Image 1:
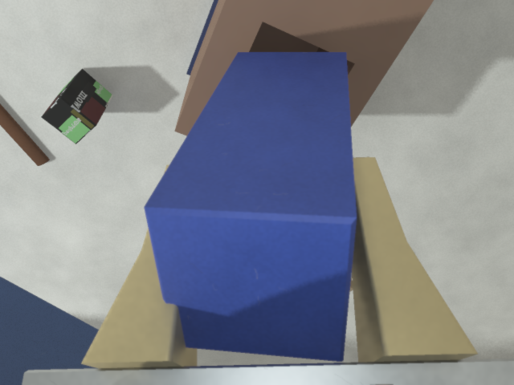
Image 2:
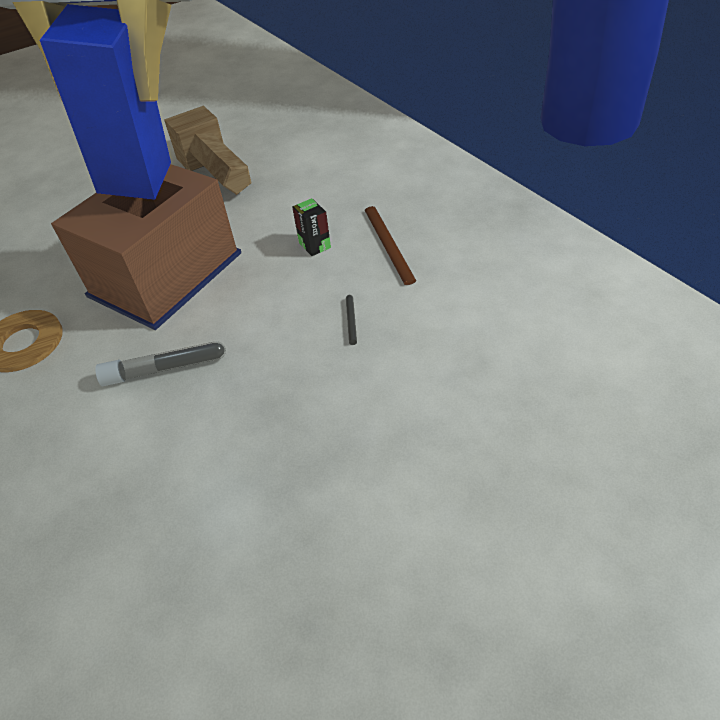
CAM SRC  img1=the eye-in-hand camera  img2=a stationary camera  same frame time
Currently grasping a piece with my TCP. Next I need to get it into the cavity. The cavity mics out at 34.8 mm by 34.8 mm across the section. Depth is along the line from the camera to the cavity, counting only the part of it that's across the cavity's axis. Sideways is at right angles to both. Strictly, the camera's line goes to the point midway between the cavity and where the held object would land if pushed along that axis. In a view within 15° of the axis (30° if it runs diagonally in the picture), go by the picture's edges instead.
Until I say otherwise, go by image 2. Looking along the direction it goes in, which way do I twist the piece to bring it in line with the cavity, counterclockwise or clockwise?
Twist it 27° clockwise.
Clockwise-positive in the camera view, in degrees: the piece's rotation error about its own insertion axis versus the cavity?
-27°
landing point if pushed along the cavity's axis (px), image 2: (141, 194)
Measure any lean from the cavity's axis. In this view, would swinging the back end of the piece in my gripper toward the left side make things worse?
No
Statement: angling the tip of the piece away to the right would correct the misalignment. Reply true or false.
true
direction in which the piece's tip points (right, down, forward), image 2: [-0.06, 0.57, 0.82]
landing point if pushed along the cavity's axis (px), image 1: (289, 87)
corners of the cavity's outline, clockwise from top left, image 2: (101, 202), (143, 173), (183, 187), (142, 218)
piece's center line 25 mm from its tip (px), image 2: (124, 142)
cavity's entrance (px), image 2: (143, 194)
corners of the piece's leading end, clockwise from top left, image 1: (241, 53), (343, 53), (337, 146), (246, 144)
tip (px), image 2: (135, 178)
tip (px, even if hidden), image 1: (291, 102)
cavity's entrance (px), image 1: (286, 87)
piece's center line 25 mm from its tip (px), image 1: (284, 134)
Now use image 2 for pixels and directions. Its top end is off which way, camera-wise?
Toward the camera.
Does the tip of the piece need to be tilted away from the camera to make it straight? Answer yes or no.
no
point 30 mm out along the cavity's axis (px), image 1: (291, 130)
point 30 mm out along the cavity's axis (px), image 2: (125, 149)
